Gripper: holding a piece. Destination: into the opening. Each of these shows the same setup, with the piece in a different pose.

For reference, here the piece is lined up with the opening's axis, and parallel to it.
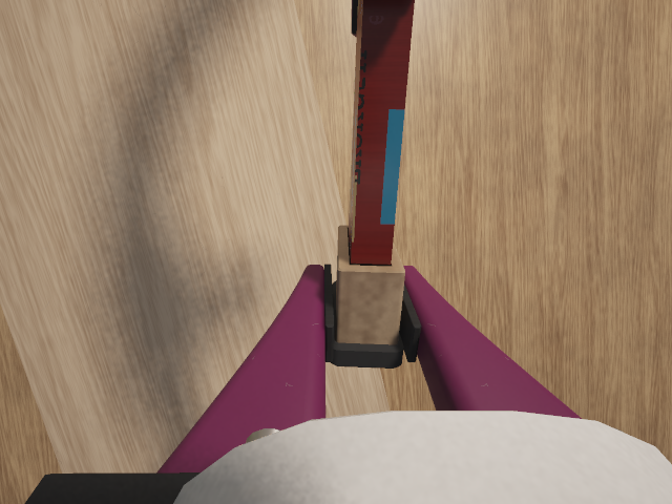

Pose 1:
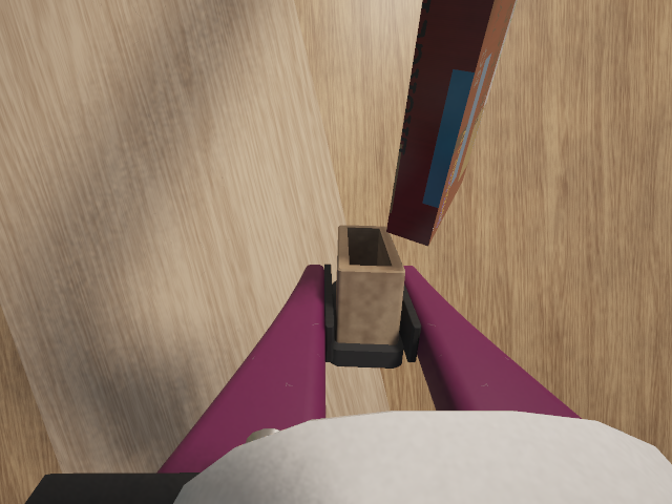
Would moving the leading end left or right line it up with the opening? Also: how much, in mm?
Left, 14 mm
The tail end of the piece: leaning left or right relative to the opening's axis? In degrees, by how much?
Right, 4 deg
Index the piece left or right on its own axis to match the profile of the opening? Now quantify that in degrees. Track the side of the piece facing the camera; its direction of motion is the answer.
Right, 27 deg
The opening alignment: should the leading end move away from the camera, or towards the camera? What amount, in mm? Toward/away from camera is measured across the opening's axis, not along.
Away, 5 mm
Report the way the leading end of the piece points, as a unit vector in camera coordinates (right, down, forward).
[-0.01, 0.74, 0.67]

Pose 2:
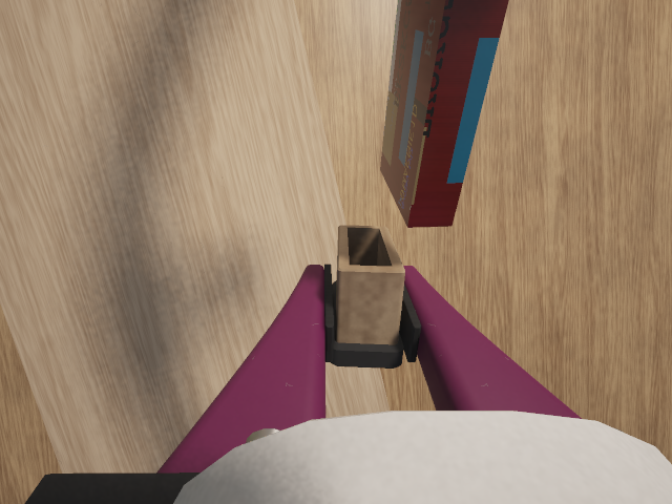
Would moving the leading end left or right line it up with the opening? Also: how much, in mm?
Left, 10 mm
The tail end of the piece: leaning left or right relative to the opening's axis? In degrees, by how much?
Right, 2 deg
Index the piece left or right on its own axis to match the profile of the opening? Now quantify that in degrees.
Left, 6 deg
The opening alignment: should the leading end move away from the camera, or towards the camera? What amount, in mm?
Away, 5 mm
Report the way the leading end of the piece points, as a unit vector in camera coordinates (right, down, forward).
[-0.01, 0.81, 0.58]

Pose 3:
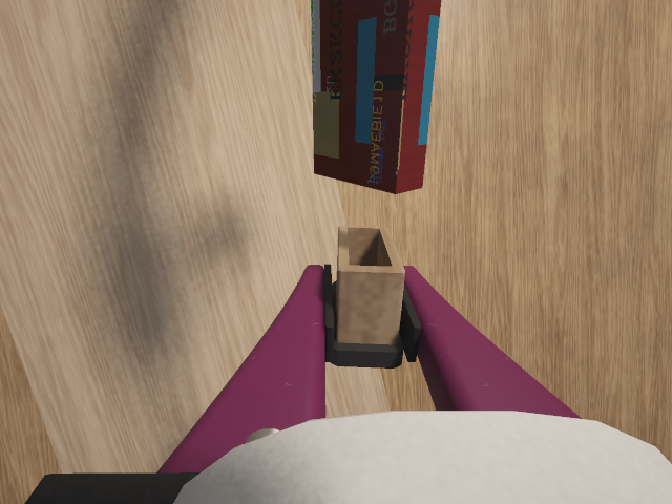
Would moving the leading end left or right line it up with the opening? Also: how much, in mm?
Right, 2 mm
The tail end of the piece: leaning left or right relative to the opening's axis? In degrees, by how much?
Left, 1 deg
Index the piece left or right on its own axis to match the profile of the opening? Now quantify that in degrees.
Left, 41 deg
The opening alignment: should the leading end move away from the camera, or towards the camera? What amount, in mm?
Away, 1 mm
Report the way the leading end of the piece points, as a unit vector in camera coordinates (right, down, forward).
[0.00, 0.92, 0.39]

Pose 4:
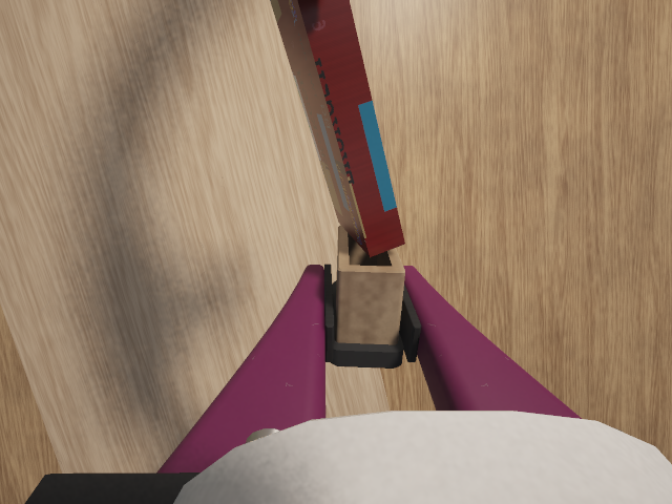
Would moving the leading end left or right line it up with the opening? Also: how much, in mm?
0 mm
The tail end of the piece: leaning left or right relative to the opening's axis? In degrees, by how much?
Left, 17 deg
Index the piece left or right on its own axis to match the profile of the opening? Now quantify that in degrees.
Left, 15 deg
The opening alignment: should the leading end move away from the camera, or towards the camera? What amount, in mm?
Towards, 4 mm
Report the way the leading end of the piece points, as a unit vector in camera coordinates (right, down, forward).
[0.29, 0.87, 0.41]

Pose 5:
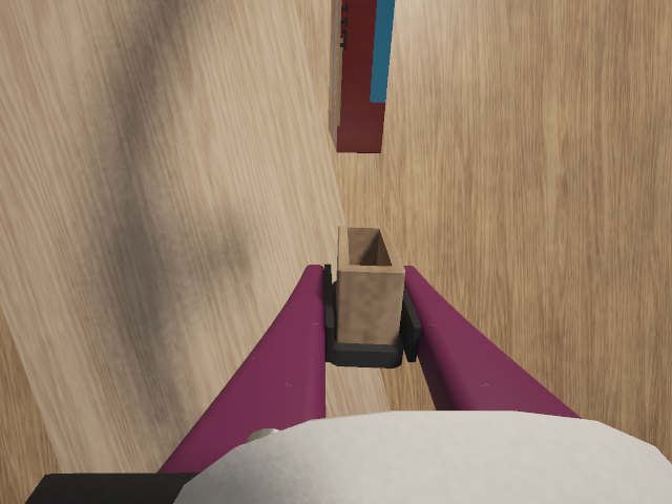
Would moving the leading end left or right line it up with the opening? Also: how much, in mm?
Right, 5 mm
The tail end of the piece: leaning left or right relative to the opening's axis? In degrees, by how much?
Right, 1 deg
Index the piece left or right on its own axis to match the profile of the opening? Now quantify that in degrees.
Left, 6 deg
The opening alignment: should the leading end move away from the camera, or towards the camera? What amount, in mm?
Away, 1 mm
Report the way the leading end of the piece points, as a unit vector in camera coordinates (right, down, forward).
[-0.03, 0.89, 0.46]

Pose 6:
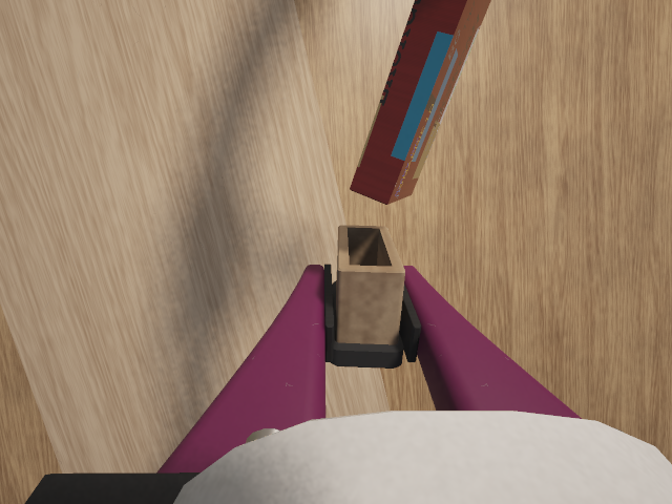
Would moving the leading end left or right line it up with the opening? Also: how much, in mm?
Left, 4 mm
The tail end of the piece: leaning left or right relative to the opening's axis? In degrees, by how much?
Right, 16 deg
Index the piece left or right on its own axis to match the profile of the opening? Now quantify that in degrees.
Right, 22 deg
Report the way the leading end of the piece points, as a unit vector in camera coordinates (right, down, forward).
[-0.31, 0.89, 0.33]

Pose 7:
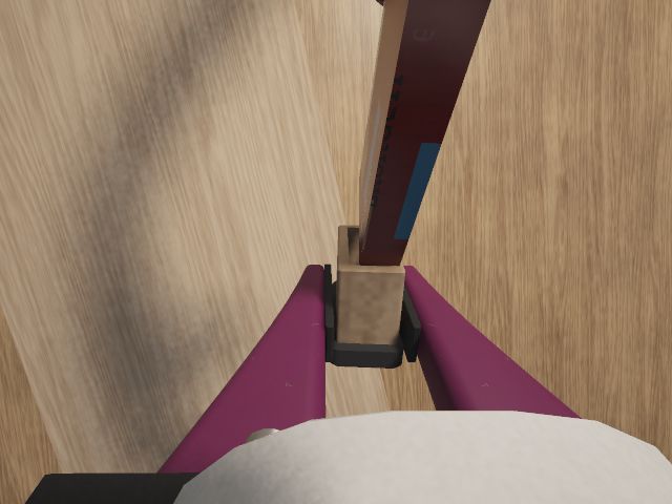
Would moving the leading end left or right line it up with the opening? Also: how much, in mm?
Left, 2 mm
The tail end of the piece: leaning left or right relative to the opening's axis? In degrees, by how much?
Right, 5 deg
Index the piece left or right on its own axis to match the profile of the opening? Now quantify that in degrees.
0 deg
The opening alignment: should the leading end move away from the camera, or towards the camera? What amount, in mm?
Away, 2 mm
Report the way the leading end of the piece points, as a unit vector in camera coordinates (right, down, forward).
[-0.04, 0.61, 0.79]
